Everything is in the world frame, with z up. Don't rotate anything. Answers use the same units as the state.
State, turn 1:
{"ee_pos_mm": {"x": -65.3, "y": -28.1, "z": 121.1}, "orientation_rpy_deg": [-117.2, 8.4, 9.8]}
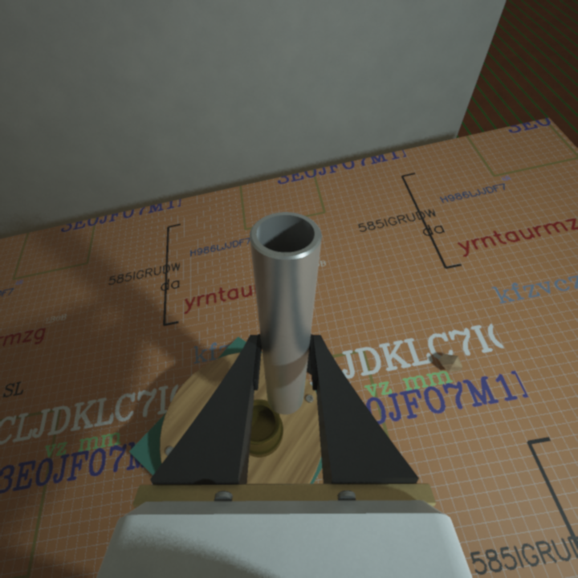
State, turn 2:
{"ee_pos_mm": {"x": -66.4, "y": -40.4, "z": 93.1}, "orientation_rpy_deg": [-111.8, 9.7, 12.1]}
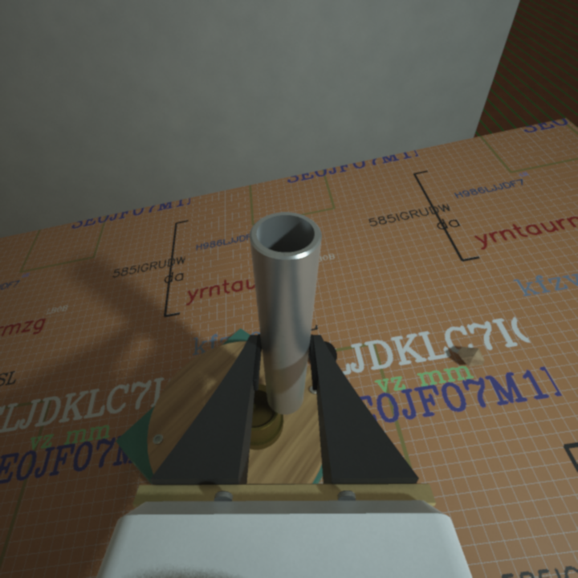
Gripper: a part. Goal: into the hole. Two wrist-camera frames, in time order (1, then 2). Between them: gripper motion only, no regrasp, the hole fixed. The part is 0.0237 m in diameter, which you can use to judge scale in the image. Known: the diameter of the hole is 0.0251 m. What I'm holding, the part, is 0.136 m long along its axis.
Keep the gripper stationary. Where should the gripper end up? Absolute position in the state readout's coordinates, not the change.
{"x": -66.4, "y": -40.4, "z": 93.1}
